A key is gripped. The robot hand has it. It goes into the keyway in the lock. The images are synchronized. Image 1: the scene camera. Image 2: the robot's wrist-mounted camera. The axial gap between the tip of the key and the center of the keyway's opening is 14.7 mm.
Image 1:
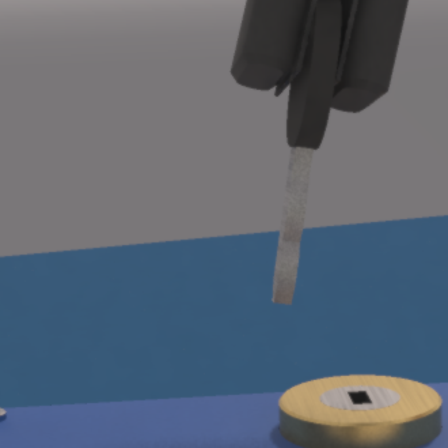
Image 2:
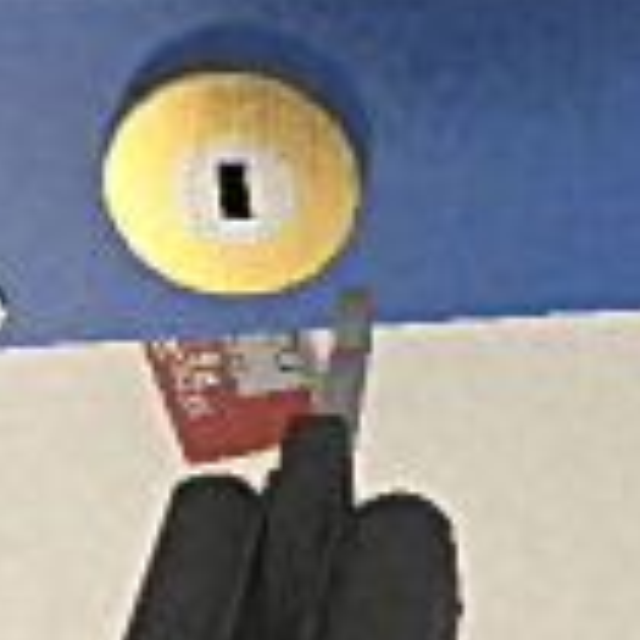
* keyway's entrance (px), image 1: (359, 397)
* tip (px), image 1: (281, 302)
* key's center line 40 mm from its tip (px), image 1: (317, 36)
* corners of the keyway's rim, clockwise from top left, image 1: (346, 392), (365, 391), (372, 403), (353, 404)
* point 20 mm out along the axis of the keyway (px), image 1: (357, 269)
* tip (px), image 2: (359, 294)
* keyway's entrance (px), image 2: (233, 191)
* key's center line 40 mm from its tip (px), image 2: (306, 610)
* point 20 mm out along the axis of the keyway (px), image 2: (235, 298)
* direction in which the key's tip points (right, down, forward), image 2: [-0.04, -0.72, 0.70]
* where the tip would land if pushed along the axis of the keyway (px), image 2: (349, 218)
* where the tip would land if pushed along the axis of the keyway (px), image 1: (284, 394)
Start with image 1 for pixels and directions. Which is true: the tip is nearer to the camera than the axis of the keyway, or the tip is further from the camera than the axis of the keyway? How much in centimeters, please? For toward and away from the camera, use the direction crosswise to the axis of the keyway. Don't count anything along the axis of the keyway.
further, 0.22 cm
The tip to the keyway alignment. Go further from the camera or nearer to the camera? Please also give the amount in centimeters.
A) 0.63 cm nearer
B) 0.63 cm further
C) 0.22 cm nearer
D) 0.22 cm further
C
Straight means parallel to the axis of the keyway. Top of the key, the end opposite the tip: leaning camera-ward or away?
Away
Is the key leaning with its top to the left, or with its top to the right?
Top to the right
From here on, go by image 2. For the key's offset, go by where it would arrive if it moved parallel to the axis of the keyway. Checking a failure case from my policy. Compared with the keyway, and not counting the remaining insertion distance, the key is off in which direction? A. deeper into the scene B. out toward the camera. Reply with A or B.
A
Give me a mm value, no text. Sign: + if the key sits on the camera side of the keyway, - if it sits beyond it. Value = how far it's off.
-3.4
